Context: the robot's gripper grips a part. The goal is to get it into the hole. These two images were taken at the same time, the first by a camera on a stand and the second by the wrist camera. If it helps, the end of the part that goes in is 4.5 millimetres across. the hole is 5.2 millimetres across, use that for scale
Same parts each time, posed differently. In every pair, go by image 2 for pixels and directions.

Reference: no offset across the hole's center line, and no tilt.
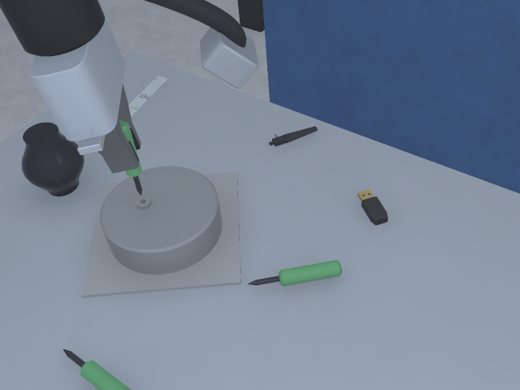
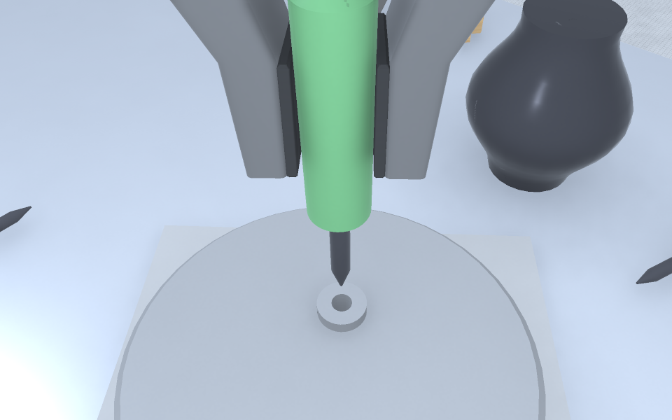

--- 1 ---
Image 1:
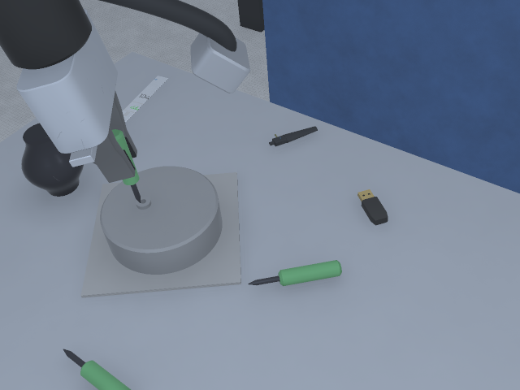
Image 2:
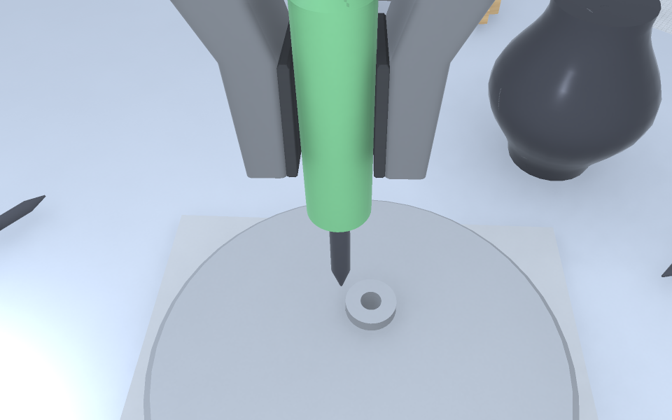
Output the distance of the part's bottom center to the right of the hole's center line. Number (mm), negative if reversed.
-7

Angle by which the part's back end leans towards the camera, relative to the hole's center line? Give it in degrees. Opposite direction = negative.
-3

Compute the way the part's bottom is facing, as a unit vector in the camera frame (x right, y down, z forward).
[0.02, 0.67, 0.74]
